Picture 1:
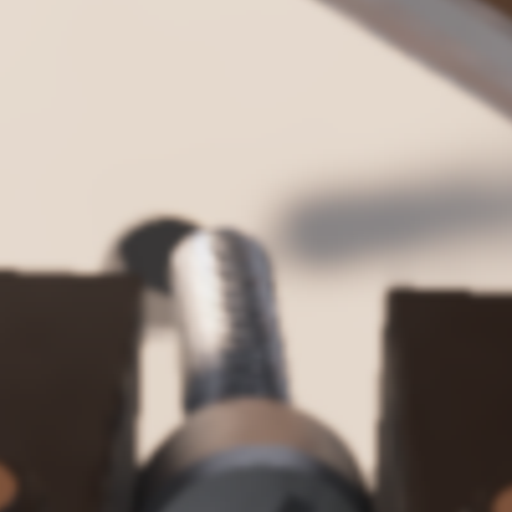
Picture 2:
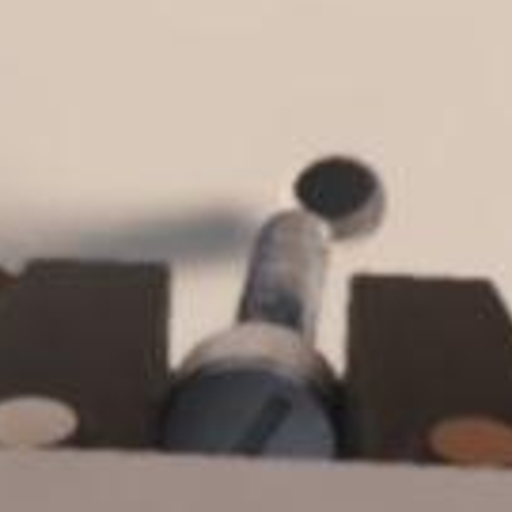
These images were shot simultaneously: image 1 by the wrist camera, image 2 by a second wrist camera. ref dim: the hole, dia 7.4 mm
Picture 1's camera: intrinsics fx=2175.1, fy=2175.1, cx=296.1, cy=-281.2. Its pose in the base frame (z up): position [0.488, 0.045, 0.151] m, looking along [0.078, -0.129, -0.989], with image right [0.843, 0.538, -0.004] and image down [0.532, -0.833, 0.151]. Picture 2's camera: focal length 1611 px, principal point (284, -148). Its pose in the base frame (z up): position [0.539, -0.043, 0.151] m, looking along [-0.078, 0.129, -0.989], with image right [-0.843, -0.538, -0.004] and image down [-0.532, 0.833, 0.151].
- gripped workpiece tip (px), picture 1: (222, 270)
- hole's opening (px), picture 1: (169, 277)
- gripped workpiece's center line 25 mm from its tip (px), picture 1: (246, 485)
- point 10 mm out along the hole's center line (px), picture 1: (158, 348)
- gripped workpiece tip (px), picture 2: (293, 242)
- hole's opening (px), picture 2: (334, 202)
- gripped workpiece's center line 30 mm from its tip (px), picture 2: (253, 428)
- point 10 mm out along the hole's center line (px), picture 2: (338, 250)
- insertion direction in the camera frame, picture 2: [0.00, -0.15, 0.99]
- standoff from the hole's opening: 3.6 mm
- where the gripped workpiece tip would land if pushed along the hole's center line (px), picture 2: (293, 225)
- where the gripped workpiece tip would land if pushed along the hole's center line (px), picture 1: (224, 246)
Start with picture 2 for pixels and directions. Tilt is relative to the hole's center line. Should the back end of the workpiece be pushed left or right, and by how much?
Right, 5°
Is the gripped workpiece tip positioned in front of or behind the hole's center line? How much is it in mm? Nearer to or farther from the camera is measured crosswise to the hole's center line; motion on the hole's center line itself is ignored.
behind, 1.8 mm
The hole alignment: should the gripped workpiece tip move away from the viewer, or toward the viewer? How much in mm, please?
toward, 1.8 mm
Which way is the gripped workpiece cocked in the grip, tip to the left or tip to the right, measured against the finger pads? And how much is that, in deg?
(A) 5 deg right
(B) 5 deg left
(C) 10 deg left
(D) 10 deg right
A
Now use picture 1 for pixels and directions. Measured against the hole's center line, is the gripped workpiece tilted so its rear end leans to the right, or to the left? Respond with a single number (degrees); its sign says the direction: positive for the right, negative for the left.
+5
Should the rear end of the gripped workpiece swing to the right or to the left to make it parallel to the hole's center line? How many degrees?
left, 5 deg
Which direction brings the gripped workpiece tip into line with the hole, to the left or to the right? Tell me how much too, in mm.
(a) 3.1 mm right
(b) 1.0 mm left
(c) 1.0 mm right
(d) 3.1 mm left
d
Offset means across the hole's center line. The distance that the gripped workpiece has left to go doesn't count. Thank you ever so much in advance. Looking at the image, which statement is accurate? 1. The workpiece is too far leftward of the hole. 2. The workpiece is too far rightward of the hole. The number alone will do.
2
